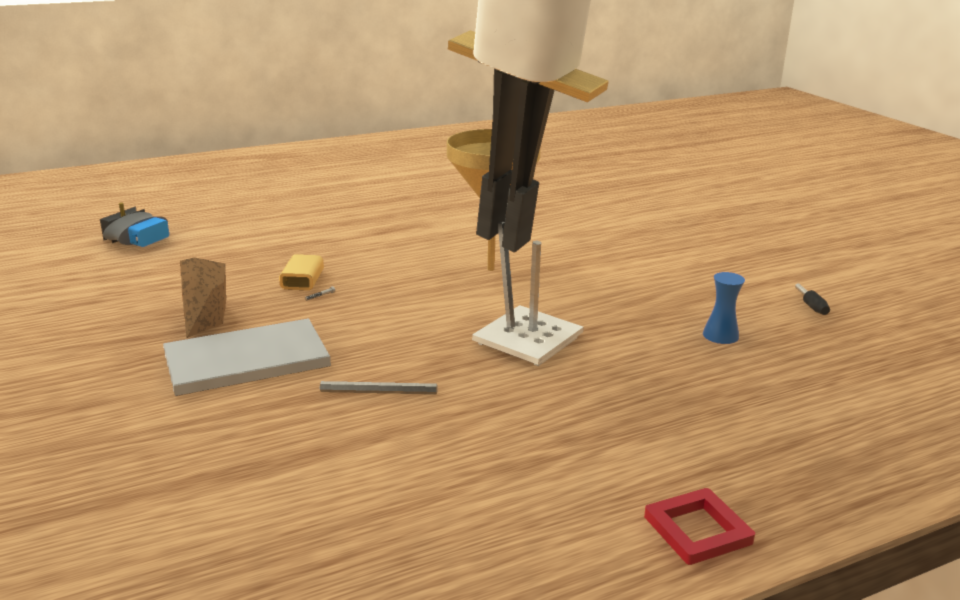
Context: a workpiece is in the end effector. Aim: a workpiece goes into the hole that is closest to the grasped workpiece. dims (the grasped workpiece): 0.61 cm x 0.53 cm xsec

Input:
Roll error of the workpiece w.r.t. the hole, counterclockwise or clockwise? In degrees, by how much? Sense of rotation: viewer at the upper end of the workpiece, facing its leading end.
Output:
Can't tell exactly from this view: somewhere between 37° clockwise and 11° counterclockwise. A closer look or another angle would help.
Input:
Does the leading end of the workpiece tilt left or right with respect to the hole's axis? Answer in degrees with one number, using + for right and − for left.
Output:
+7
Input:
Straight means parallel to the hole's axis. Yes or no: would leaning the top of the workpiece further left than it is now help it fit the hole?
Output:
no
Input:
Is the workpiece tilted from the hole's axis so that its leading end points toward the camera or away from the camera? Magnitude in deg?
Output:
Toward, 16°
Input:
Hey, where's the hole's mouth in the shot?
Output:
(508, 329)
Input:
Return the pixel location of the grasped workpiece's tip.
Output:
(511, 327)
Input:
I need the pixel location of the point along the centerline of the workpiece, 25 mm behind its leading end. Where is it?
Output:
(507, 287)
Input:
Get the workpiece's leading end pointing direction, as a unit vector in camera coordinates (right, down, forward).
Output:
[0.09, 0.98, 0.17]
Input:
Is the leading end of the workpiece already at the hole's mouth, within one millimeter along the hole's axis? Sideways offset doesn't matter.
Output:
Yes
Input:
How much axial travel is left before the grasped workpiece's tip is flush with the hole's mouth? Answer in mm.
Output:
0.9 mm
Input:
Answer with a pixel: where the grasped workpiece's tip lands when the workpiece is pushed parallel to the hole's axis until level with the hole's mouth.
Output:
(511, 328)
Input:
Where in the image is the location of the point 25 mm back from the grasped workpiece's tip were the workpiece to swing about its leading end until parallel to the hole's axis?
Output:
(512, 291)
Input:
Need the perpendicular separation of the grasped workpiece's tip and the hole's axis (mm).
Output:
2.2 mm
